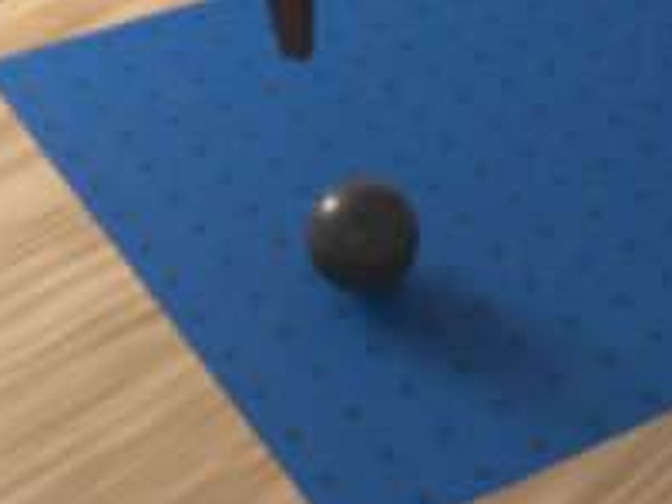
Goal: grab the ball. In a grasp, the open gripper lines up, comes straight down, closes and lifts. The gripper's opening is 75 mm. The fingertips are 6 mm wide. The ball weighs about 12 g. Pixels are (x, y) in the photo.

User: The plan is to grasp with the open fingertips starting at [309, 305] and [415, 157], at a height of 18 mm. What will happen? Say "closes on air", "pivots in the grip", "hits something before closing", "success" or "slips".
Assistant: success
